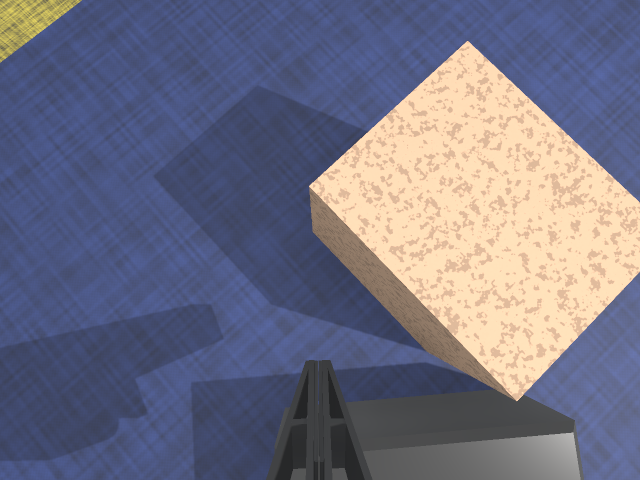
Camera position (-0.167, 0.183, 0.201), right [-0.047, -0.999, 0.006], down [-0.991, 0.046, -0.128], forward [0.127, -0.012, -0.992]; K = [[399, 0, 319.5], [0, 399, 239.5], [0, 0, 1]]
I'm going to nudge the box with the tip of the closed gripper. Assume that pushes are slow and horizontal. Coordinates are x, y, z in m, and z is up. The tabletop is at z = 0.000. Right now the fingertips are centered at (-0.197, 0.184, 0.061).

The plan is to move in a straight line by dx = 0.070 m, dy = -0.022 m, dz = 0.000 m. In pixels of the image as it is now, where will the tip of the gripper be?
(369, 177)

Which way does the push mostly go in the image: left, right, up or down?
up

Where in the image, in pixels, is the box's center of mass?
(442, 233)

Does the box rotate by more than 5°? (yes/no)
yes
